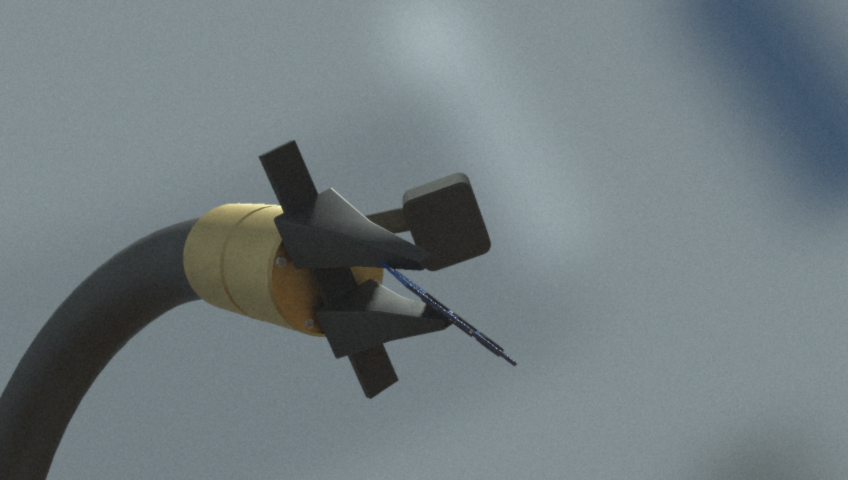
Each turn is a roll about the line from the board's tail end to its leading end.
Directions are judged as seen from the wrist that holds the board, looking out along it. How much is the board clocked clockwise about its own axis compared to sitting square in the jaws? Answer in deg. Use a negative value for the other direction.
30
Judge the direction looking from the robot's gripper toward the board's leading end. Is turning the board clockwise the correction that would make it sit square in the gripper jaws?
No
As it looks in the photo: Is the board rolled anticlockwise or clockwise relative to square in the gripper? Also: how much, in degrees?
Anticlockwise, 30 degrees
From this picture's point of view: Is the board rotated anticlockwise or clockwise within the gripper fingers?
Anticlockwise
